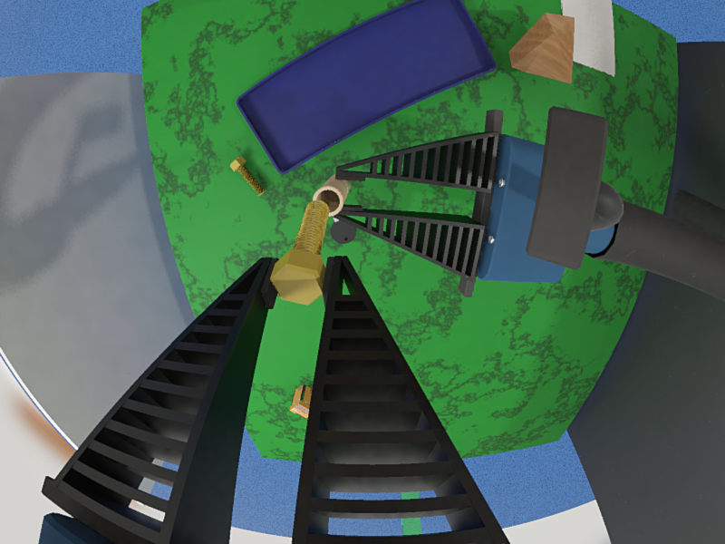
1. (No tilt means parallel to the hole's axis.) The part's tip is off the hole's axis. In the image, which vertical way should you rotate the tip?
Down

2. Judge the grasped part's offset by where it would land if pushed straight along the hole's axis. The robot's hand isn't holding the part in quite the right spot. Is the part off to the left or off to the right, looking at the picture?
It's off to the left.

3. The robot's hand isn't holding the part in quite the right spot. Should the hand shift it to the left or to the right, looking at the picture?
It should shift it to the right.
